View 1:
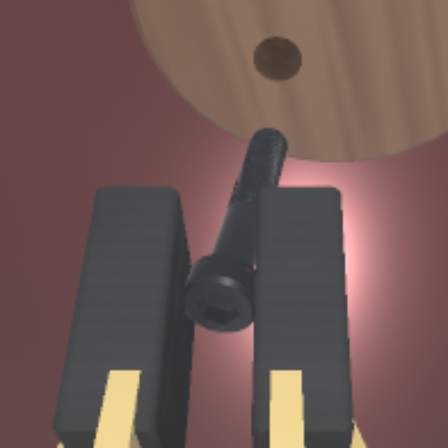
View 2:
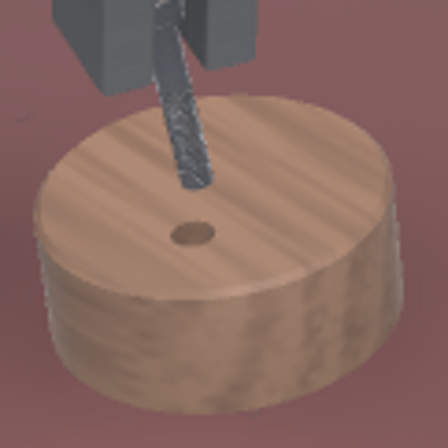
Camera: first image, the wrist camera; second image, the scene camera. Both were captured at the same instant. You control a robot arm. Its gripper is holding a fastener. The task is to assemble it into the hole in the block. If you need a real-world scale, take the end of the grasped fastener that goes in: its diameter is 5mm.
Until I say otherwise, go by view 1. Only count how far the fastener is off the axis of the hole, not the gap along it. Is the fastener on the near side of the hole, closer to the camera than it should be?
No
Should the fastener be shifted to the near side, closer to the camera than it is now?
Yes
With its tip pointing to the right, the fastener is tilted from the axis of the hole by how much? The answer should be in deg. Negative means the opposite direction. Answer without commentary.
4.8
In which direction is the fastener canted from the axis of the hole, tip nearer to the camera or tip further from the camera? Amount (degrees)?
further, 4.3°
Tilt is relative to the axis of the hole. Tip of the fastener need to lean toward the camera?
Yes
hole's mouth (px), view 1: (277, 59)
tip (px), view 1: (269, 143)
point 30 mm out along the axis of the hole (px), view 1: (254, 205)
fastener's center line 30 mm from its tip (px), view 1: (220, 301)
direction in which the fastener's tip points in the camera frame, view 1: [0.15, -0.66, 0.74]
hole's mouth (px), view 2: (193, 233)
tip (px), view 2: (197, 182)
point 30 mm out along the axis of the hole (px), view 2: (170, 62)
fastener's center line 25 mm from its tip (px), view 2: (161, 33)
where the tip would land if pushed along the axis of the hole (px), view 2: (206, 250)
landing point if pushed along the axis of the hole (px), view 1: (277, 91)
